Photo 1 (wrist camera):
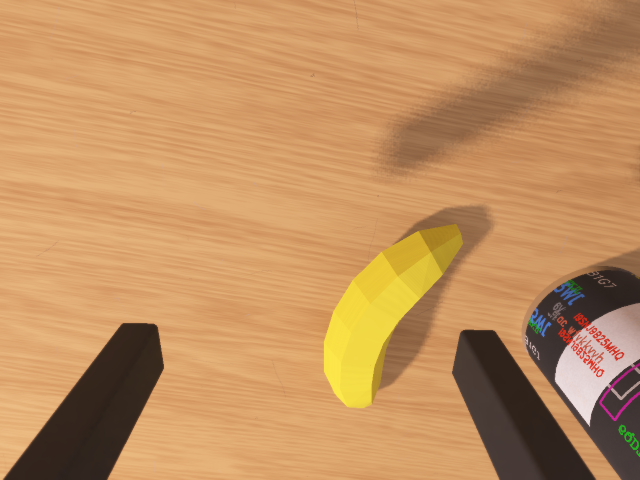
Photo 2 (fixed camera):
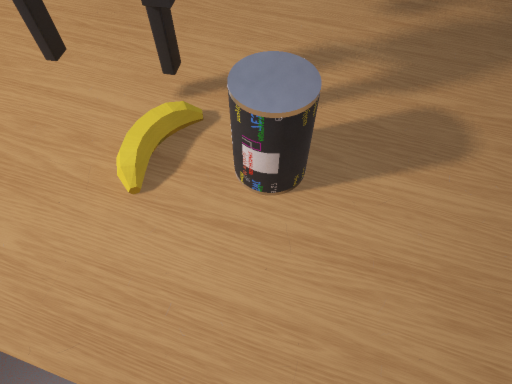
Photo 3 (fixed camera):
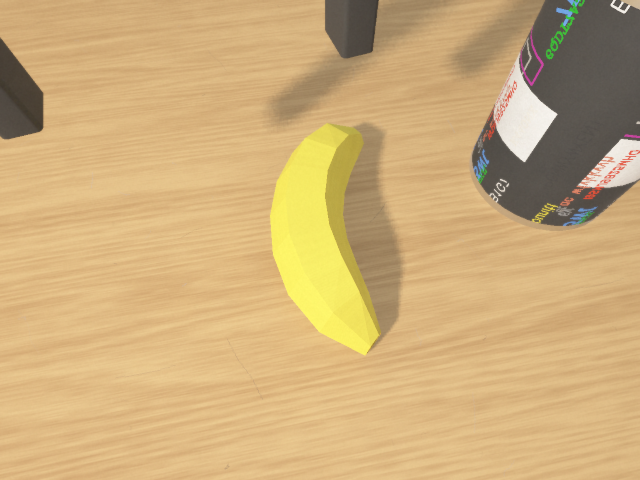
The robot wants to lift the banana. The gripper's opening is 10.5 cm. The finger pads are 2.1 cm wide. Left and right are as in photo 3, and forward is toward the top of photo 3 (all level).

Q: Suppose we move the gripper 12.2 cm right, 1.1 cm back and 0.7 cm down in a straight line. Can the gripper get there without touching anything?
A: No.
